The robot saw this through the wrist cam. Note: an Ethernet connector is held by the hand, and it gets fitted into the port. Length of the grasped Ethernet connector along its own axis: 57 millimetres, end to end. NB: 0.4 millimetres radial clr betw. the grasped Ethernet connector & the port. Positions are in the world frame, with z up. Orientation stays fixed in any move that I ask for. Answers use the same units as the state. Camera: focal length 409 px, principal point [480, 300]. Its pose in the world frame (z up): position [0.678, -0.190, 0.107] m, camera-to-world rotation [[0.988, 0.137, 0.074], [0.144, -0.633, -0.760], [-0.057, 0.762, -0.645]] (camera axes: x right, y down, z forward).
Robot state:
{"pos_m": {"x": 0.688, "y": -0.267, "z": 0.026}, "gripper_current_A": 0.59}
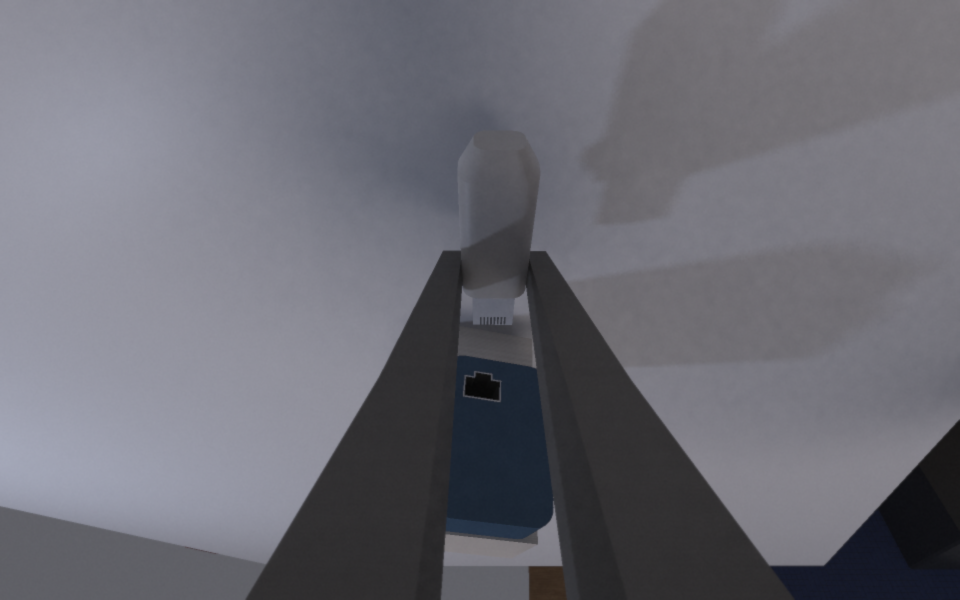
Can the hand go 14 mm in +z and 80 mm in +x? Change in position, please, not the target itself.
{"x": 0.080, "y": 0.000, "z": 0.014}
